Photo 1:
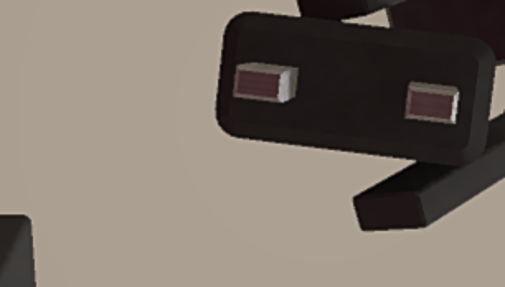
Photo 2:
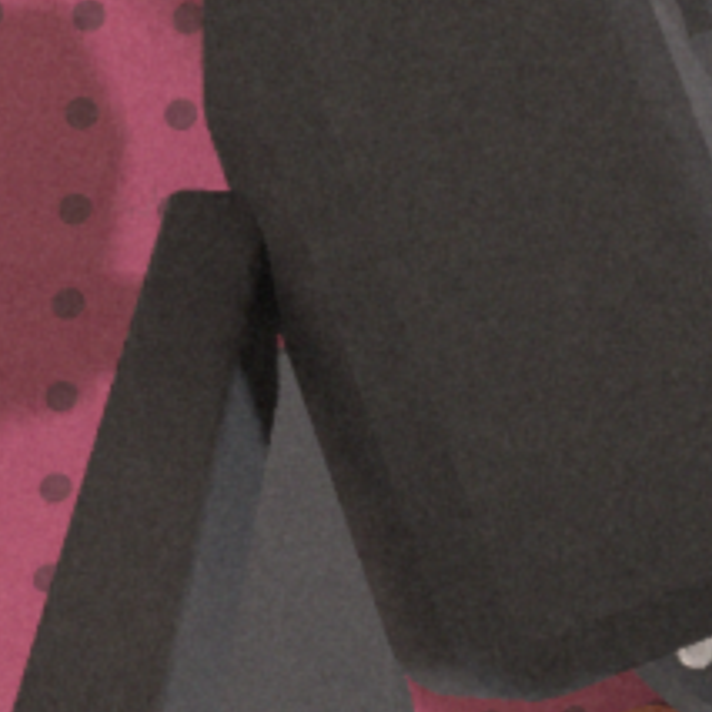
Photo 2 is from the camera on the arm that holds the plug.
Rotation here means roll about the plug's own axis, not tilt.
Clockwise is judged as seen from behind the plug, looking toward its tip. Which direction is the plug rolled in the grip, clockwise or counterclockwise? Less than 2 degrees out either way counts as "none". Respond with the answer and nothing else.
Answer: counterclockwise
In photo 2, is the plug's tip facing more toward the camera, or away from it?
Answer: away
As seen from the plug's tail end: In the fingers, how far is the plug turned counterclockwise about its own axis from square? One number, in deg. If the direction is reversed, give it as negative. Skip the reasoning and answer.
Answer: +22
